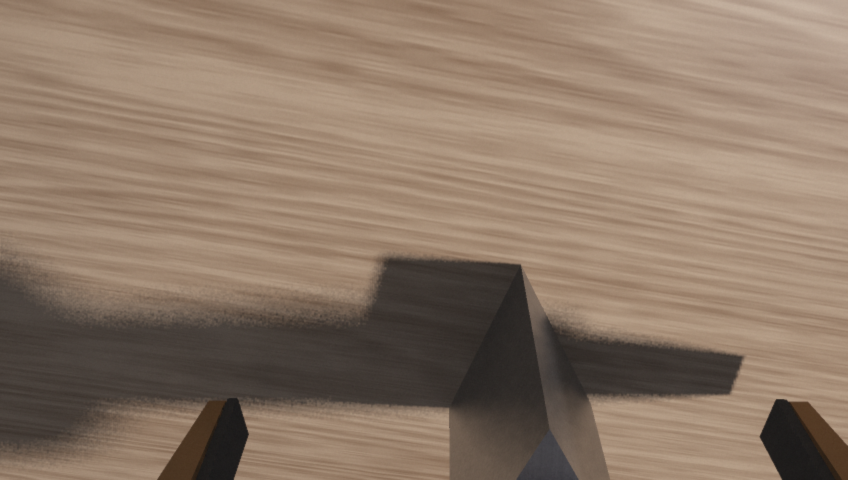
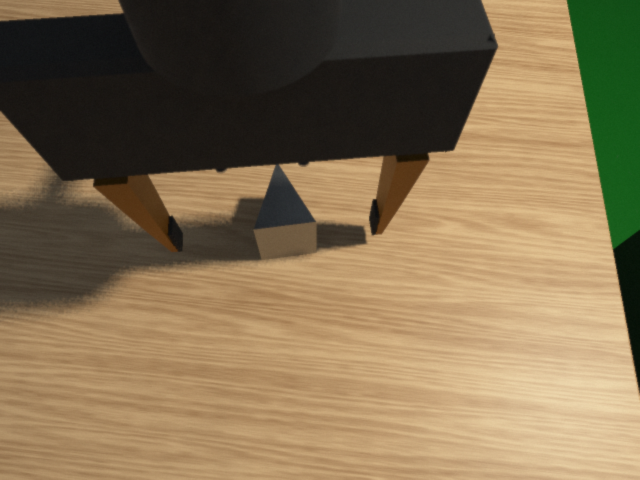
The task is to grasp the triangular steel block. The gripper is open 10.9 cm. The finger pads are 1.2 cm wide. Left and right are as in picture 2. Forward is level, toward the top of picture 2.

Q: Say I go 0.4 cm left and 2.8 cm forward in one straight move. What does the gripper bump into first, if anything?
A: Nothing
